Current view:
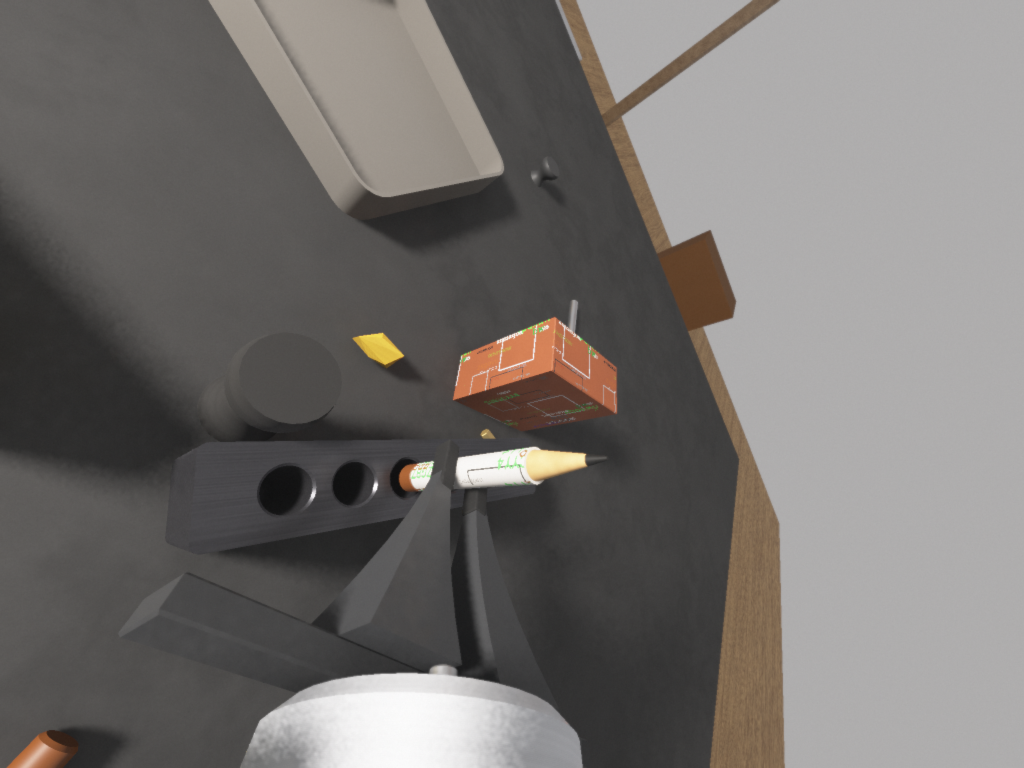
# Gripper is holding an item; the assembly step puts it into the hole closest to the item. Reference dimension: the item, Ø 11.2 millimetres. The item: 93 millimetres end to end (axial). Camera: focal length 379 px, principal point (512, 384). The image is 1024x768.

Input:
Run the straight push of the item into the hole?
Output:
Yes. It's lined up and straight, so slide it straight in.
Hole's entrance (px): (408, 478)
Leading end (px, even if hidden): (409, 478)
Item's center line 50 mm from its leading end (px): (492, 469)
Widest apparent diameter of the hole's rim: 39 px
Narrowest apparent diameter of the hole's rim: 33 px
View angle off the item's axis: 33 degrees
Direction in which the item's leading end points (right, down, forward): [-0.74, 0.22, 0.64]
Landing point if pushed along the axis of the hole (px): (406, 478)
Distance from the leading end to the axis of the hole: 1.1 mm
